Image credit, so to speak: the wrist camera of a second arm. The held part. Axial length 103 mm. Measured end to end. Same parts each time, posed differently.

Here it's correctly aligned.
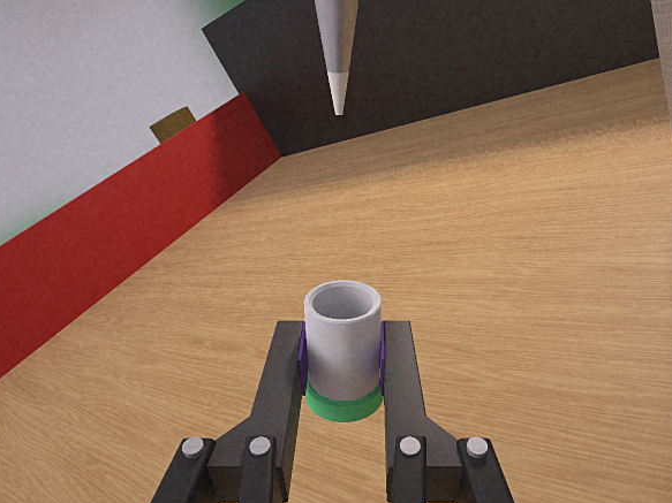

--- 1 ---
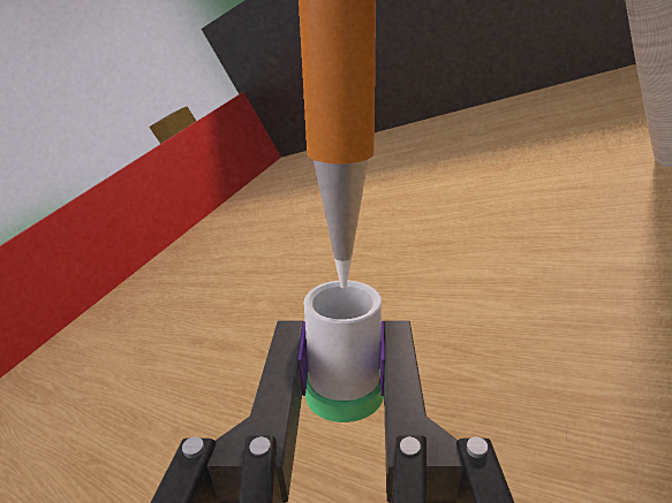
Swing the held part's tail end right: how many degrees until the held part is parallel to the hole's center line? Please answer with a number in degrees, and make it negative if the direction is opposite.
0
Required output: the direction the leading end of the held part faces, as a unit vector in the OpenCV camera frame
[-0.01, 0.85, 0.52]

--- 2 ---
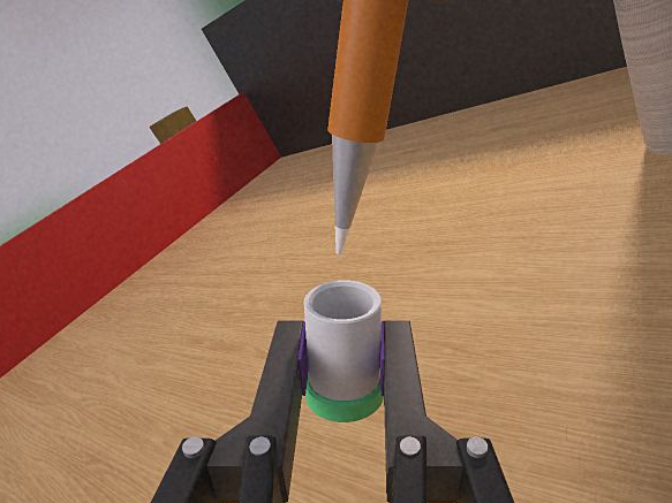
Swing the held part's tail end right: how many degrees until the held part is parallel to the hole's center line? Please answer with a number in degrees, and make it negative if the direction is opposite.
-9
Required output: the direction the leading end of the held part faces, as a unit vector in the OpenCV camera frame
[-0.16, 0.86, 0.49]

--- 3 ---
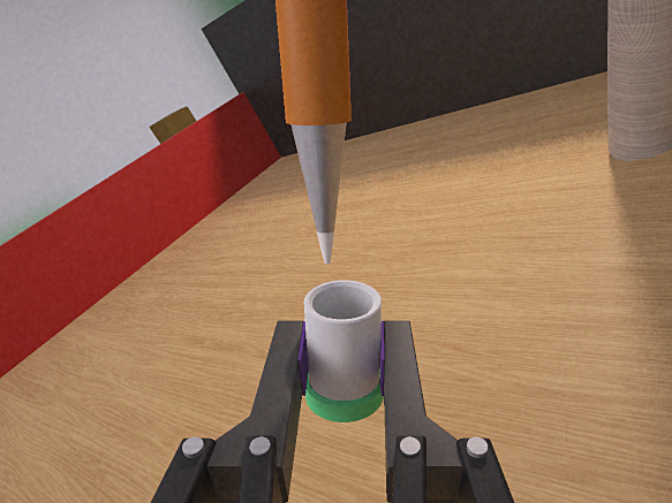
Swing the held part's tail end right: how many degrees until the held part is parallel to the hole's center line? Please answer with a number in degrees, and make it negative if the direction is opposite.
+1
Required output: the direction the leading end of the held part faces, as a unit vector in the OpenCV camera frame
[0.02, 0.91, 0.41]

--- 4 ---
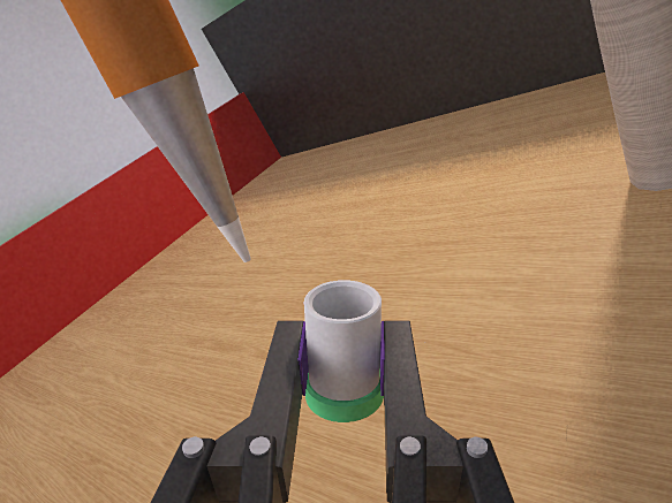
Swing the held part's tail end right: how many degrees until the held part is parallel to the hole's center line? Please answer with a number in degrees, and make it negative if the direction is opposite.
+19
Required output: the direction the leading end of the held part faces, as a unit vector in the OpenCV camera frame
[0.33, 0.83, 0.44]

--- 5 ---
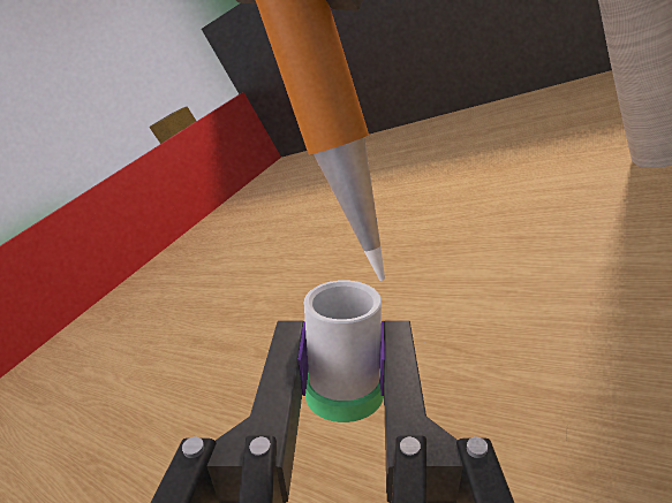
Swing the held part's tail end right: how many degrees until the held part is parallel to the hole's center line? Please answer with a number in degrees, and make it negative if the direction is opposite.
+18
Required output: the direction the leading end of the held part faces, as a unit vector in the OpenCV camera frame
[0.30, 0.90, 0.31]
